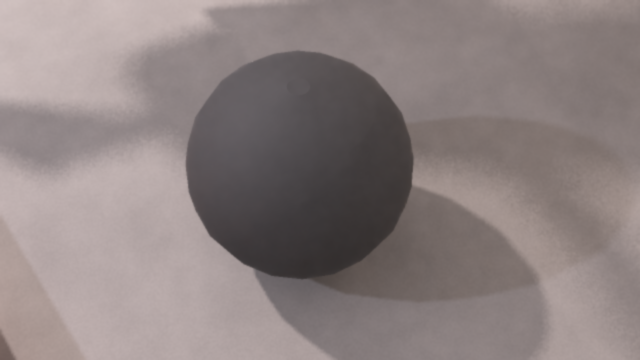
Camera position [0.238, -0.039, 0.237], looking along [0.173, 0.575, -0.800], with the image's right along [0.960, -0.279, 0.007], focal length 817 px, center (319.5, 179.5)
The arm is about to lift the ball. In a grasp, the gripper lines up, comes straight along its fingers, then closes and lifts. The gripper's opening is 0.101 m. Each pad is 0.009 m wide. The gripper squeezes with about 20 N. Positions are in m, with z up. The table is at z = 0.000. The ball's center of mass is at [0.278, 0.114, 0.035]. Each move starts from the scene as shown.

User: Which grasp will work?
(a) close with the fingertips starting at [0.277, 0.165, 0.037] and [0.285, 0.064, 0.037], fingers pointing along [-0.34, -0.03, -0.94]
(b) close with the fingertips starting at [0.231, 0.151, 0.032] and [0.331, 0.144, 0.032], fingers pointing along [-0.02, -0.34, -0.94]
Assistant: (a)

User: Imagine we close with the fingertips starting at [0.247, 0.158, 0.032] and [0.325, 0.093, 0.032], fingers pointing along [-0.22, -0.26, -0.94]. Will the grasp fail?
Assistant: No

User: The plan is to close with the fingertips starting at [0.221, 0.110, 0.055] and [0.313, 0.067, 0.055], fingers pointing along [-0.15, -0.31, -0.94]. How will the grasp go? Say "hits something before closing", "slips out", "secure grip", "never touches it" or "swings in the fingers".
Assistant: slips out

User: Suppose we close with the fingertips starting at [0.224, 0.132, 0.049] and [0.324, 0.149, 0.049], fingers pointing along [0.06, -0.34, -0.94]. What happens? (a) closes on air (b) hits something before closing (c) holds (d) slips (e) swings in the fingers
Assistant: d

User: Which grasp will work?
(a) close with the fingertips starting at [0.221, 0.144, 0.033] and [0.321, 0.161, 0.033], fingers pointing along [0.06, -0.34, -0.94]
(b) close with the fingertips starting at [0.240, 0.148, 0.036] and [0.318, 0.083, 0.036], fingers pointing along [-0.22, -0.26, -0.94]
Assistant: (b)
